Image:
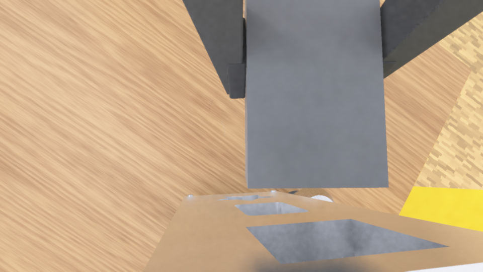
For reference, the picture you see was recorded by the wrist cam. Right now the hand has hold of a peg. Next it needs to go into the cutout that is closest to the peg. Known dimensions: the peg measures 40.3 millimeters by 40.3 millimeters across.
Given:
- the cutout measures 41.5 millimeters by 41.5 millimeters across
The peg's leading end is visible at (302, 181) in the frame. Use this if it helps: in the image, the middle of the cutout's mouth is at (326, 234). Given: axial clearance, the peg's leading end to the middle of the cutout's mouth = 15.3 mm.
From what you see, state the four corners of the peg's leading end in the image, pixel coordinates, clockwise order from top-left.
(245, 177), (338, 177), (388, 187), (247, 188)
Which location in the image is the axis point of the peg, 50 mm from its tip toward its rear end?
(299, 46)
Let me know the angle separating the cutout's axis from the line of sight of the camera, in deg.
77.6°
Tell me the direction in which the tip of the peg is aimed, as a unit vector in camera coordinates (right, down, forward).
[0.01, 1.00, -0.08]
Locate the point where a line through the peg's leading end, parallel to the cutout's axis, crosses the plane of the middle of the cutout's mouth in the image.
(305, 225)
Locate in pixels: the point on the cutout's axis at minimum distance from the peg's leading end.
(322, 182)
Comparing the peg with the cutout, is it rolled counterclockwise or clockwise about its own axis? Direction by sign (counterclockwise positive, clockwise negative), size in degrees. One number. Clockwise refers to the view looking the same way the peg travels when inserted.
-9.4
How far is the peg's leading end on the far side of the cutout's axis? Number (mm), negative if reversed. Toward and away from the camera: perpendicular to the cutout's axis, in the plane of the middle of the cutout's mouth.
13.5
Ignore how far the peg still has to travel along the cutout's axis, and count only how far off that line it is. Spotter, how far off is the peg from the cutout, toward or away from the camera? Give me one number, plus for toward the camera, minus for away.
-13.5 mm
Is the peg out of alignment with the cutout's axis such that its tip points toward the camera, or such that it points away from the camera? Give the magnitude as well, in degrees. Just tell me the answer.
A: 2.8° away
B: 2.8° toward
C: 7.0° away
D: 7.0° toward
A
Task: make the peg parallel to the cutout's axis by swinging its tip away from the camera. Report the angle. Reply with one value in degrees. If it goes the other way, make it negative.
-2.8
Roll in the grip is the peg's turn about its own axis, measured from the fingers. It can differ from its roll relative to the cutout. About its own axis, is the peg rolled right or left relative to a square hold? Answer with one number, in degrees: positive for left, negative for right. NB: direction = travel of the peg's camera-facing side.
0.3
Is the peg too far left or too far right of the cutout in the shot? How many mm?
Left, 6.3 mm
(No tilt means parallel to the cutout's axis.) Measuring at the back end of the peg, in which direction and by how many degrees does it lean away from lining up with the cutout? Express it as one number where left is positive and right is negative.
-2.9°
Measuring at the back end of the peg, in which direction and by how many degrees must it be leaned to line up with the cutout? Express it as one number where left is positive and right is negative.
+2.9°
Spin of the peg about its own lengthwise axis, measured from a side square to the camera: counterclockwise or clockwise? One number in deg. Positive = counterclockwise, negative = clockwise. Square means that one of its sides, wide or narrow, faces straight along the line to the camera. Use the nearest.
12.7
